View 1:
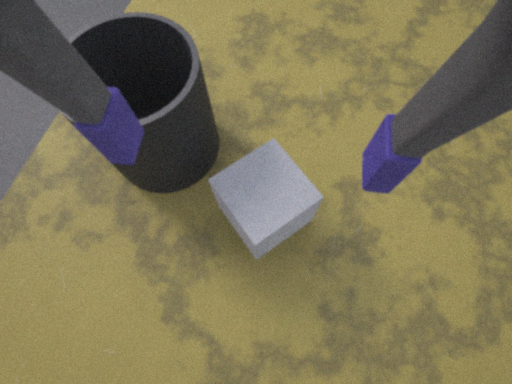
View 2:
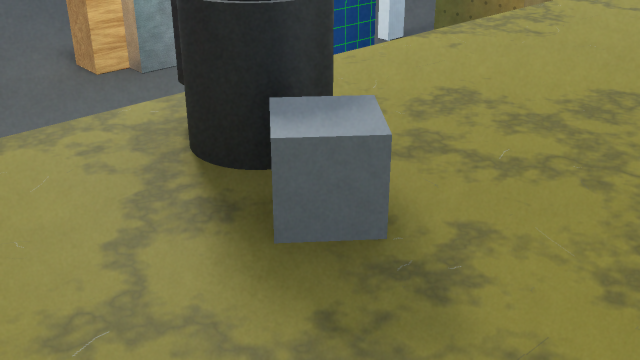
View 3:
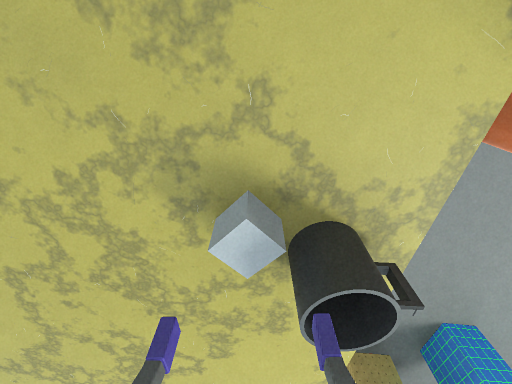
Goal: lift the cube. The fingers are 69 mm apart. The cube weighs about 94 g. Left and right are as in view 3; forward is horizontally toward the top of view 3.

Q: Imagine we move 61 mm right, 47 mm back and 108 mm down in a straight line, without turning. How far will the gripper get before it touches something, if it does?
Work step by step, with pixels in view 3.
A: Path of the gripper's tip: (245, 322) to (311, 248)
Height above the table: 125 mm to 17 mm
After 63 mm, a finger hits the mug at (346, 291).
Answer: About 63 mm
